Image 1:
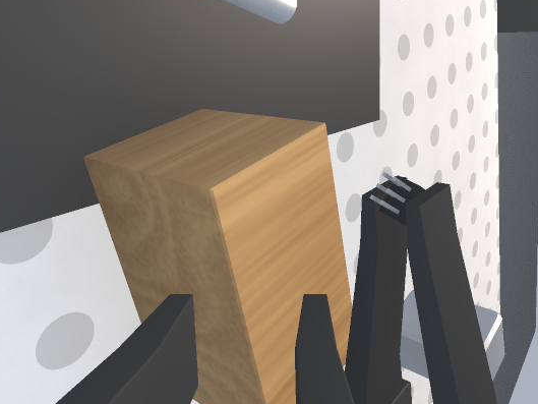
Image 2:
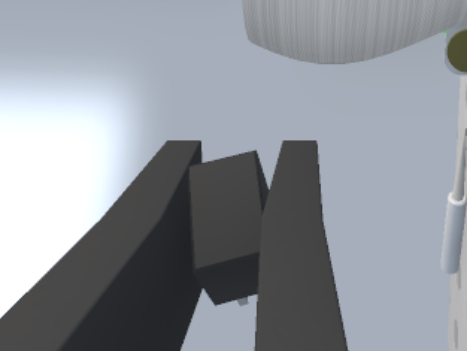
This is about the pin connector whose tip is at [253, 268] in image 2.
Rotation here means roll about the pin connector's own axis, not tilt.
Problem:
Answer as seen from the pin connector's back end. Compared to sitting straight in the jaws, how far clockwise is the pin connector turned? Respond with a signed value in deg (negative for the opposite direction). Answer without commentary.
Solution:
-14
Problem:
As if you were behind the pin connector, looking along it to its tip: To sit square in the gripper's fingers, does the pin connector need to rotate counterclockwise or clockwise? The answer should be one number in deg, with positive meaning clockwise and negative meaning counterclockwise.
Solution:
14
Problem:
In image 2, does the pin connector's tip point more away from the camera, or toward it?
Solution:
Away
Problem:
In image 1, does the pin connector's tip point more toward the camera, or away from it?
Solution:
Toward
